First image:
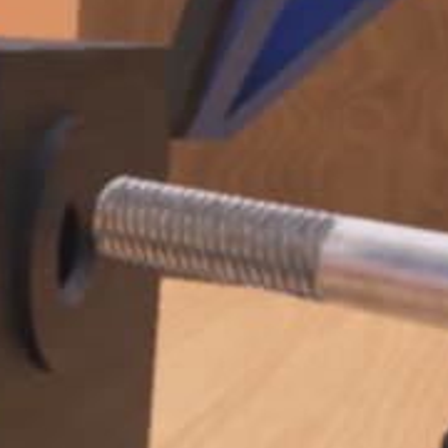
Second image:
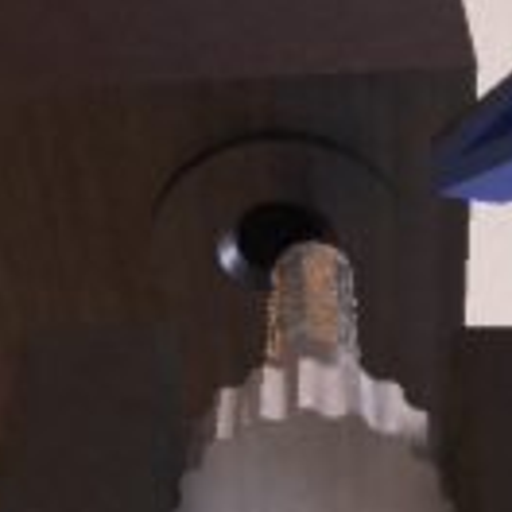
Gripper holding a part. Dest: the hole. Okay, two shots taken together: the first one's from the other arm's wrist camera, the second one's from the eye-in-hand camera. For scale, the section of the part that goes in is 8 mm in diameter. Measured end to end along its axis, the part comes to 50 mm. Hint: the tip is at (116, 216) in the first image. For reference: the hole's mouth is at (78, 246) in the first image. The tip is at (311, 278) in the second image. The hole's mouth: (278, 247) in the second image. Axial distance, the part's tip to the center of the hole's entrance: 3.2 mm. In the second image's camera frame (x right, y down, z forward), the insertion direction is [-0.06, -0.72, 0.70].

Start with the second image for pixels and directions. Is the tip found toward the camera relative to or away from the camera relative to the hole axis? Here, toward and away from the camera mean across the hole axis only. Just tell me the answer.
away
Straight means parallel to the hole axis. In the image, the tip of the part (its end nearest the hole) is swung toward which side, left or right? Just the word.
right
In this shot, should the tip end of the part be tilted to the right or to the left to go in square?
It should be tilted to the left.
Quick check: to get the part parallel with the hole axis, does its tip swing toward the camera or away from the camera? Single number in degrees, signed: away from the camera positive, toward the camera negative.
-20
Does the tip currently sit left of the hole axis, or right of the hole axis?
right
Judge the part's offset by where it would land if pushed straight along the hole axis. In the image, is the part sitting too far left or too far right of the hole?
Right
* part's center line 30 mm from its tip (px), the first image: (397, 273)
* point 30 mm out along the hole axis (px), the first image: (396, 281)
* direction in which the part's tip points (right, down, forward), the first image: [-0.69, -0.17, 0.70]
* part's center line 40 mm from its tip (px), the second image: (312, 469)
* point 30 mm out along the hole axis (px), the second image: (289, 474)
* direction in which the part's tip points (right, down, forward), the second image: [-0.02, -0.43, 0.90]
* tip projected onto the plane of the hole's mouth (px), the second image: (310, 258)
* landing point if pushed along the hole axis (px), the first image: (85, 213)
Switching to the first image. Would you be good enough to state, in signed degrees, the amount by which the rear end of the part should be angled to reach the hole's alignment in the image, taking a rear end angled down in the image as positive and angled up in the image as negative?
-5°
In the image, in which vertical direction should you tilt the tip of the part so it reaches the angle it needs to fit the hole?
Down
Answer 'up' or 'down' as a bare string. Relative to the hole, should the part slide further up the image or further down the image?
down
